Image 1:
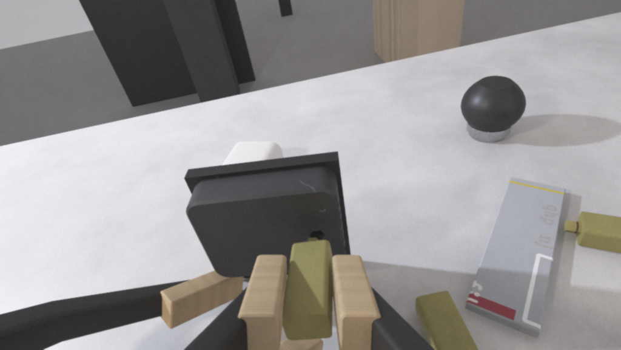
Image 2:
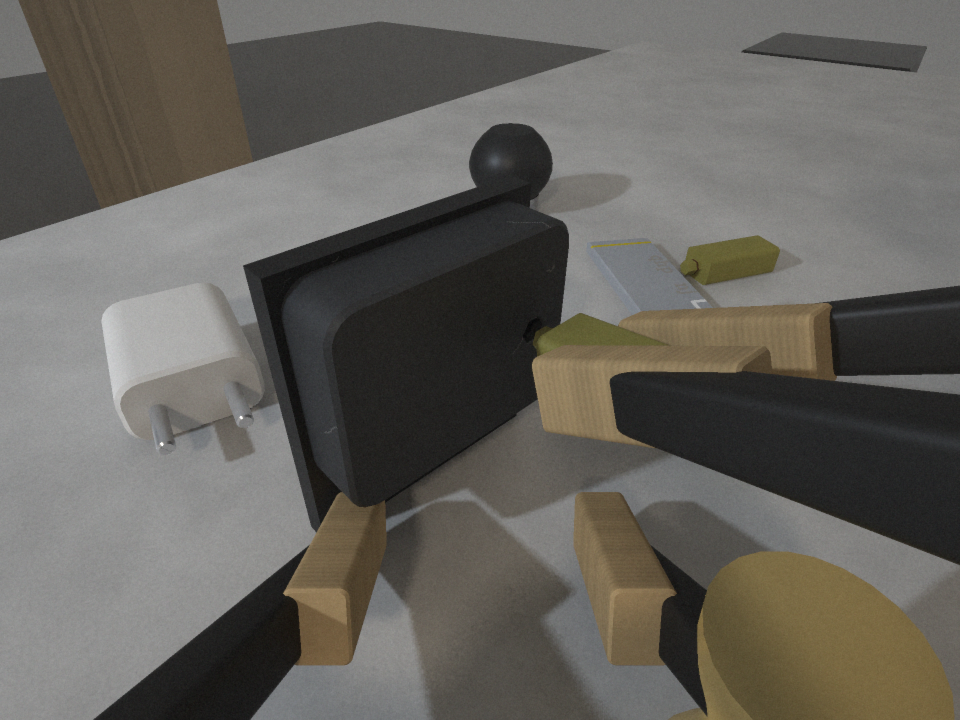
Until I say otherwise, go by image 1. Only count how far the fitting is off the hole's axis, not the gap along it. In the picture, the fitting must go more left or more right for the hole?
More right
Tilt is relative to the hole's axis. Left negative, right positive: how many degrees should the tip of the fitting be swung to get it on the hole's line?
-3.0°
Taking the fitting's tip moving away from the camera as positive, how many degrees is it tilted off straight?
8.0°
